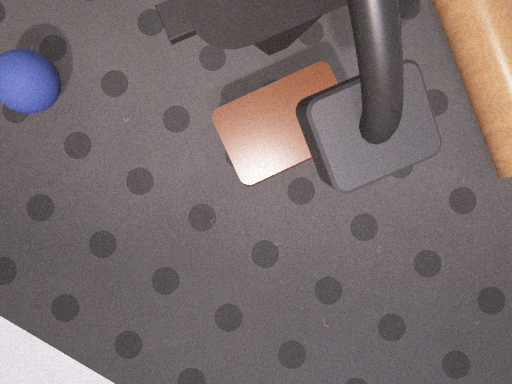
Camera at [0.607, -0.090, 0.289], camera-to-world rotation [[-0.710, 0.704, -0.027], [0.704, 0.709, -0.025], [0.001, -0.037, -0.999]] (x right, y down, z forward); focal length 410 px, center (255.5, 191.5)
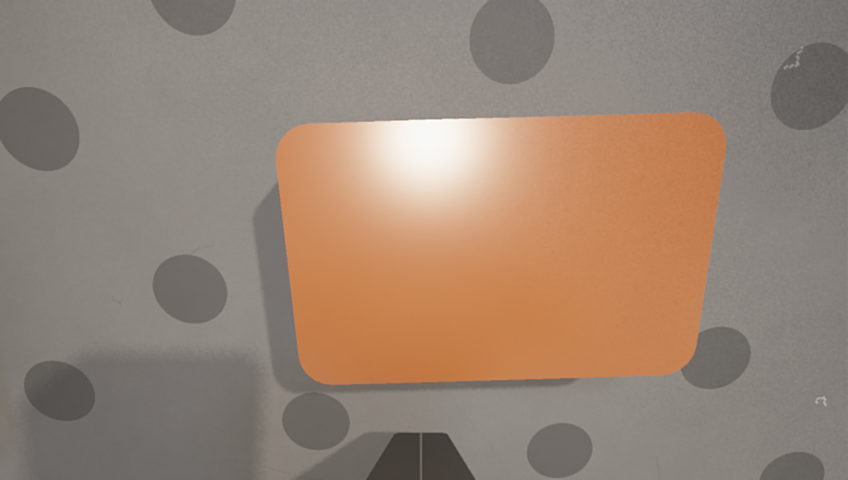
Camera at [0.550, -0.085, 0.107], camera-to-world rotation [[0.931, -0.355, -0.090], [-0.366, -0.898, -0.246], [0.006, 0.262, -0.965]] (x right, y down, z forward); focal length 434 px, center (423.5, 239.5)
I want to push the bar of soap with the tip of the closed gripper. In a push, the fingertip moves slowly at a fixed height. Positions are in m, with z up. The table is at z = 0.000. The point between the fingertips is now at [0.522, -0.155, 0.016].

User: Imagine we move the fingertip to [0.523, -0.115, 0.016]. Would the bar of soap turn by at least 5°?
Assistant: Yes.

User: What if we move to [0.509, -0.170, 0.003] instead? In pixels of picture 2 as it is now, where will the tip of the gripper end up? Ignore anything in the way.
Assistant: [400, 462]

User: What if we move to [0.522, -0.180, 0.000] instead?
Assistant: [451, 467]

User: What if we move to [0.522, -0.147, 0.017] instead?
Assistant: [408, 413]

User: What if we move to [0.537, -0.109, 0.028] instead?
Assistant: [407, 271]
